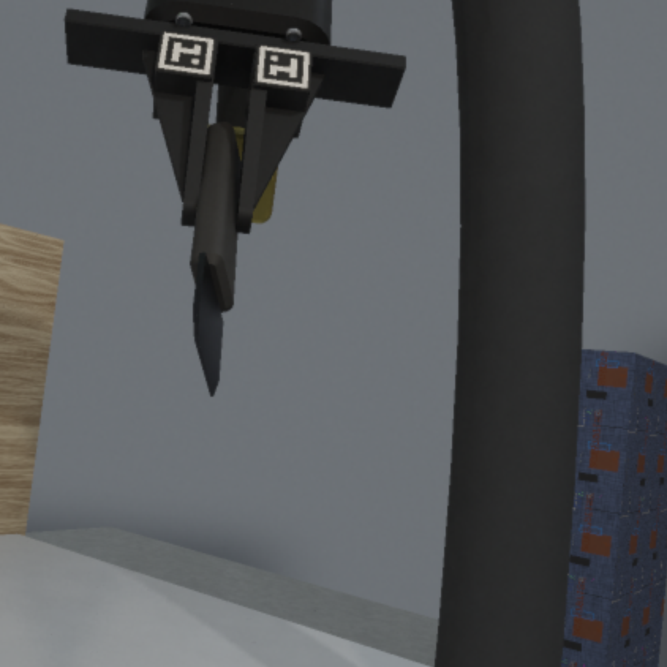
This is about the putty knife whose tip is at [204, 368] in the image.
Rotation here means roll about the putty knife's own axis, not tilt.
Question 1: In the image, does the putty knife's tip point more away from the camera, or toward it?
Toward

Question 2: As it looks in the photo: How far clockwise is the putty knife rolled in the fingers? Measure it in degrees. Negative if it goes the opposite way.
-18

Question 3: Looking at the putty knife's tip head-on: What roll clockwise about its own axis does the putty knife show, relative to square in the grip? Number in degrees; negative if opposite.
-18

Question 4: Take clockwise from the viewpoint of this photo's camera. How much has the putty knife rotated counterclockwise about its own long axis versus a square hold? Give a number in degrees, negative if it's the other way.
18

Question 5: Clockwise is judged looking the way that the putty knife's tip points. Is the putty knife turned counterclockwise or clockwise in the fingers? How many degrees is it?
18° clockwise
